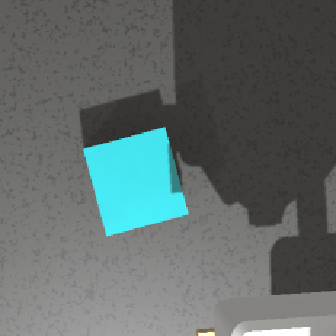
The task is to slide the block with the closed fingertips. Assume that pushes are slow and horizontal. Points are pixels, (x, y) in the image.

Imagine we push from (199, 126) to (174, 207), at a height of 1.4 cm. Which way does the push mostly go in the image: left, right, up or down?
down

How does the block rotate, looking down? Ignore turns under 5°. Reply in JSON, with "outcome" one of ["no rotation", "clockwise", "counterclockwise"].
{"outcome": "clockwise"}
